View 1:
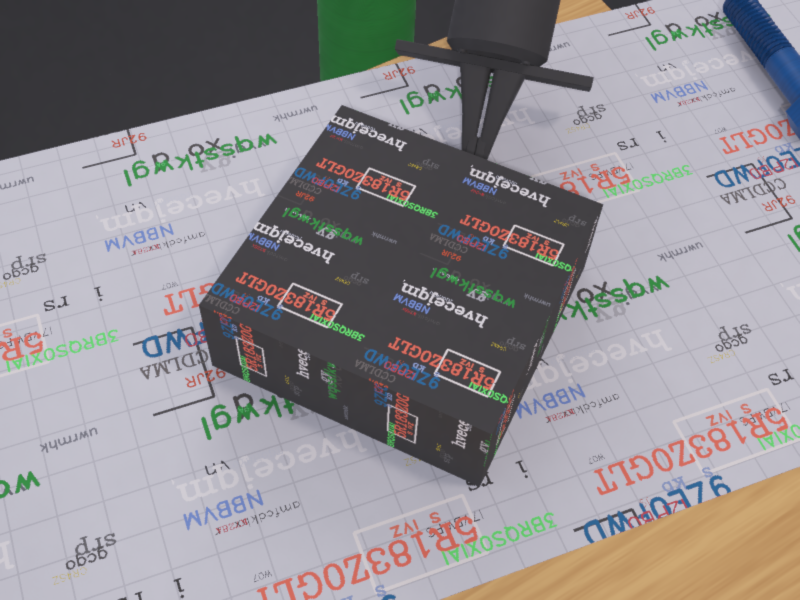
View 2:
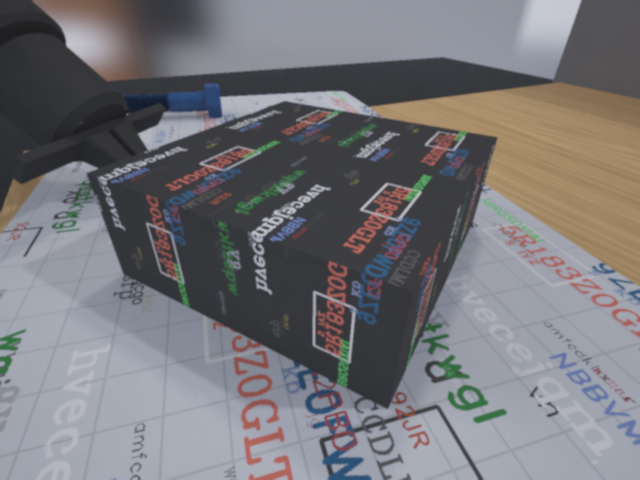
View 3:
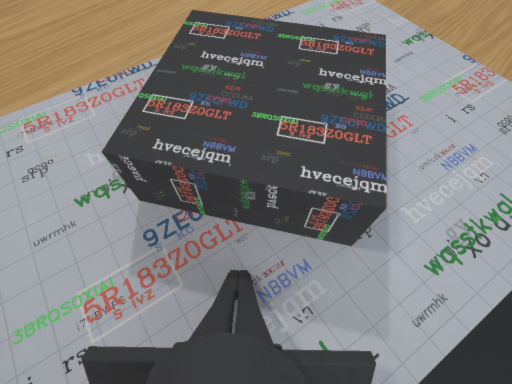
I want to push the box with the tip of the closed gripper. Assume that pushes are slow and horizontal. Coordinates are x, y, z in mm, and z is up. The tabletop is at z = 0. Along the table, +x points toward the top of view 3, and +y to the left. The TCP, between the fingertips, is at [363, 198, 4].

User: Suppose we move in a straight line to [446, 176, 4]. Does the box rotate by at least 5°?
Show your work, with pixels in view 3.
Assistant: The push goes from [239, 274] to [273, 157].
In view 3, it goes mostly up.
The center of mass is at [264, 116]. Projected to the push's height, it's at [263, 138].
The push's line passes right of the center of mass.
Pushing up, right of the center of mass, turns it counterclockwise.
Answer: Yes.

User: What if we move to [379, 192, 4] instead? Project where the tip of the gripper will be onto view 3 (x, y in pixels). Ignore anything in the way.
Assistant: [250, 247]
